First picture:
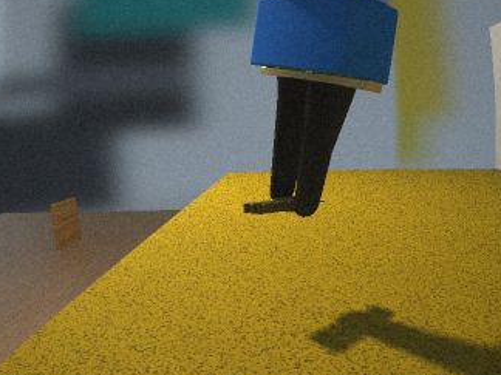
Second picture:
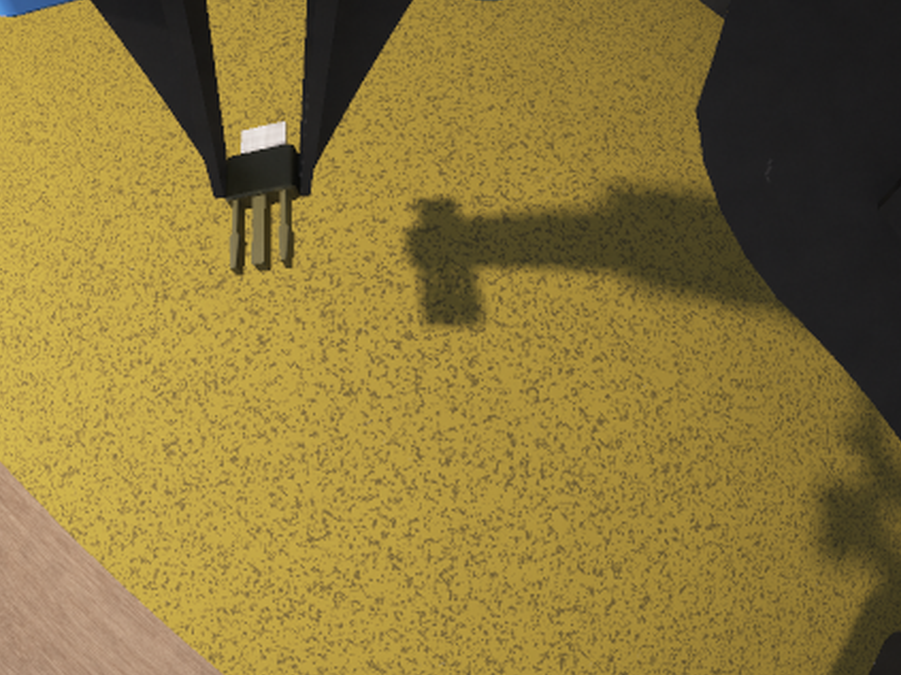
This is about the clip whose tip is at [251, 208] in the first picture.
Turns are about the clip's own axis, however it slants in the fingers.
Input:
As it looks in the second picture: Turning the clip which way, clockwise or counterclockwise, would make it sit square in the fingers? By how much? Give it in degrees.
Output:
Clockwise, 18.7°

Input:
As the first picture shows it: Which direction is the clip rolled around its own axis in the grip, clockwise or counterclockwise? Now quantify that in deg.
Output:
Counterclockwise, 18.7°
